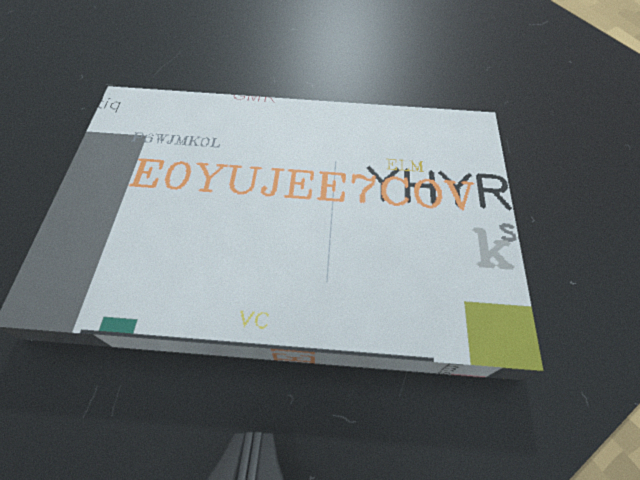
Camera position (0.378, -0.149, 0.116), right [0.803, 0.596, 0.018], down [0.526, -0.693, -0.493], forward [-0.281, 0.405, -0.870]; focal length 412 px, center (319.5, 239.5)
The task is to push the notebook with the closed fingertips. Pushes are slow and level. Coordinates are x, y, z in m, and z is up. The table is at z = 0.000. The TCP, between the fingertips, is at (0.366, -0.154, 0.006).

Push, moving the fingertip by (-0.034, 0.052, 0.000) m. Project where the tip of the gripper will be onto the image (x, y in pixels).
(282, 228)

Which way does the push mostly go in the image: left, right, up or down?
up

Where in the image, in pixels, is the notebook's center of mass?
(286, 212)

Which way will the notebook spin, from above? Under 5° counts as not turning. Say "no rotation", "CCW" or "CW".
no rotation
